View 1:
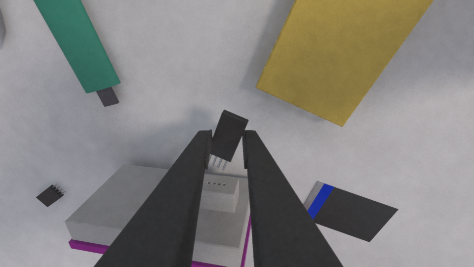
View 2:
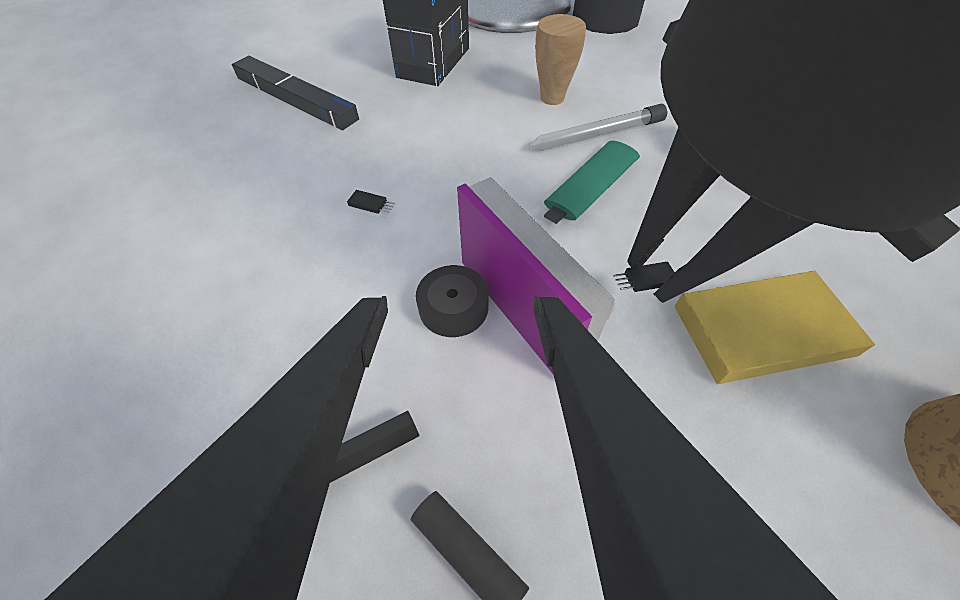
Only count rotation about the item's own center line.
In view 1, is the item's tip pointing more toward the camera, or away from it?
Away
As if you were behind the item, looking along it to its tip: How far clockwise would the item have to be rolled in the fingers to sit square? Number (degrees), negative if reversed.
-12
